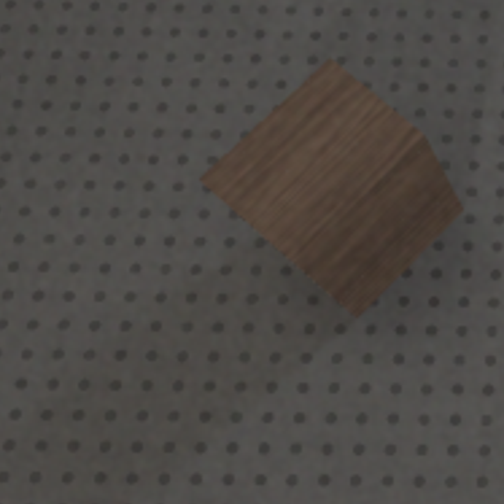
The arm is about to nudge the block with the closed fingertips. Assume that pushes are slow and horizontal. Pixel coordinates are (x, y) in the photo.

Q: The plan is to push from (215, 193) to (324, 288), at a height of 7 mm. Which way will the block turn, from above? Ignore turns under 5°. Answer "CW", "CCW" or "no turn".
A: CCW
